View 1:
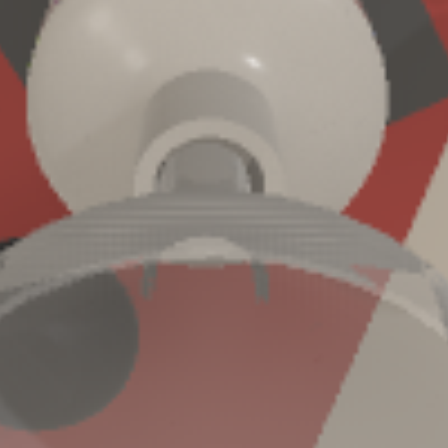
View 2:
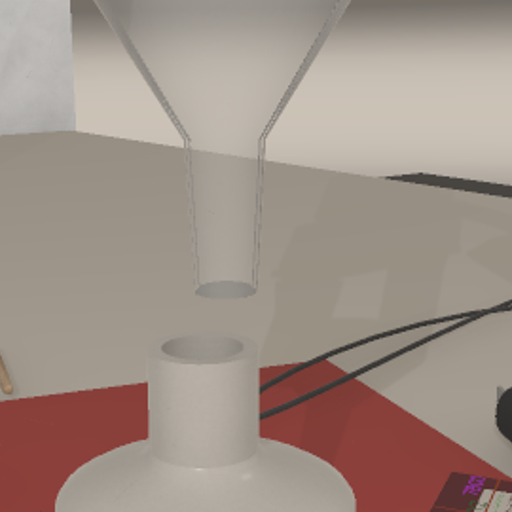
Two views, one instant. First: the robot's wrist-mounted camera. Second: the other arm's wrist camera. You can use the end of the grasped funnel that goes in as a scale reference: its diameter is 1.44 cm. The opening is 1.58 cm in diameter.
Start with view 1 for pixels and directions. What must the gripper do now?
Shift the grasped funnel 0.6 mm right and 6.4 mm away from the camera. Then guide it straight in.
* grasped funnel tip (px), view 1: (204, 182)
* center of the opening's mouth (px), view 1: (209, 188)
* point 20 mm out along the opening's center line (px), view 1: (211, 254)
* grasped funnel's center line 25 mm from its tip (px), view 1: (205, 275)
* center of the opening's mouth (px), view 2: (202, 346)
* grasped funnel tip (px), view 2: (226, 291)
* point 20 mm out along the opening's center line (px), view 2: (200, 243)
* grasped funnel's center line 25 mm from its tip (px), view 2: (224, 153)
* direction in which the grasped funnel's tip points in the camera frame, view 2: [0.02, 0.97, 0.25]
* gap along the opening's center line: 12.0 mm
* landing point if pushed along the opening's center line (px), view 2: (226, 354)
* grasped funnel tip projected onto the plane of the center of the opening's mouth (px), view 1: (203, 146)
